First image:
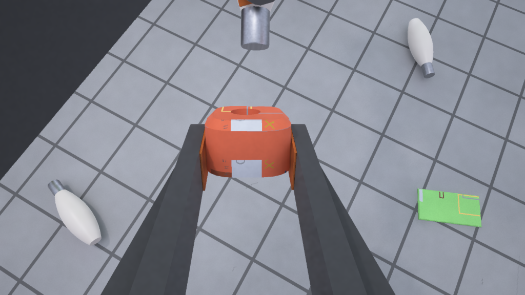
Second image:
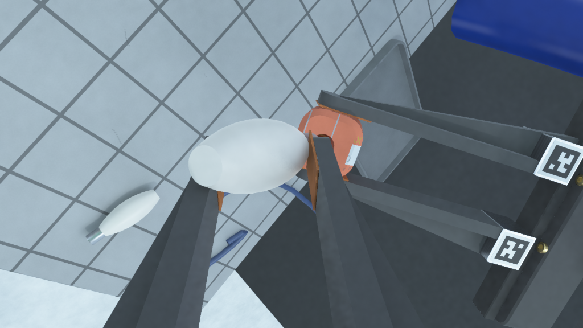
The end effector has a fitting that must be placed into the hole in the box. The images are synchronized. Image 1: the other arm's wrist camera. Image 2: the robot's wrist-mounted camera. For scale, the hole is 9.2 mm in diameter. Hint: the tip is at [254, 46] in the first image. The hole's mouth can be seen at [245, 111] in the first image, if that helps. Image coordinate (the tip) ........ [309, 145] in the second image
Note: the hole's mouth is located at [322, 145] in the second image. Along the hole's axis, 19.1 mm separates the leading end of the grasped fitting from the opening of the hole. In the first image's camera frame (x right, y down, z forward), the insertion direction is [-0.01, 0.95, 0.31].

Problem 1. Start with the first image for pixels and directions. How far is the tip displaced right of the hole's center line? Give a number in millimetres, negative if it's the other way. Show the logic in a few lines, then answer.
Tip at [254, 46], hole at [245, 111]
Gap along the axis ≈ 19.1 mm
Pushed straight in, it lands at [254, 109]
Its miss has a component of 9.2 px right
Scale that way ≈ 3.18 px/mm
Offset = 9.2 / 3.18 = 2.9 mm
Final answer: 2.9
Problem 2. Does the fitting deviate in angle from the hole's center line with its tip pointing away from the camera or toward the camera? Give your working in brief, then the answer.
If it were straight, the fitting would be seen about 88° from end-on
It's seen about 105° from end-on
Its tail end leans 105 - 88 = 17° away from the camera, so its tip points toward the camera
Final answer: Toward
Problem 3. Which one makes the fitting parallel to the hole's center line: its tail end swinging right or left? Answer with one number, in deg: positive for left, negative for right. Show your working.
Tip at [254, 46]
10 mm back along its center line: [255, 13]
If it were straight, that would be at [255, 11]
The difference has a component of 0.7 px right
At about 3.36 px/mm, that's 0.7 / 3.36 = 0.2 mm
Its tail end leans asin(0.2 / 10) = 1° that way, so its tip points left
Final answer: 1
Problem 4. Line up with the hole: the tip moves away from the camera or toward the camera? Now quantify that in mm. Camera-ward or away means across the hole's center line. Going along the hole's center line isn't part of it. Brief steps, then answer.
The first image: tip at [254, 46], hole at [245, 111]
The second image: tip at [309, 145], hole at [322, 145]
Let g be the gap along the axis, d the offset away from the first image's camera, and s the offset to the right in the first image
s ≈ 2.9 mm
In the first image it looks 19.5 mm out along the axis: 0.98 g + 0.21 d = 19.5
In the second image it looks -4.1 mm across the axis (right is positive): -1.0 d - 0.07 s = -4.1
Solving: g = 19.1 mm, d = 3.9 mm
Final answer: 3.9 mm toward
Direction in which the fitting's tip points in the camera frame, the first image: [-0.02, 1.00, 0.03]
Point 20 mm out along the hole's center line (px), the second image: [317, 157]
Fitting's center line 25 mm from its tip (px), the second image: [276, 151]
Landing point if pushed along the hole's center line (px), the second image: [315, 135]
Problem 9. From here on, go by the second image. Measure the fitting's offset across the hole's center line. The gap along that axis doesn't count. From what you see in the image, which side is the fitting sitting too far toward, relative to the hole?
The left
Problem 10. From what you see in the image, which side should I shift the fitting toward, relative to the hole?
The right
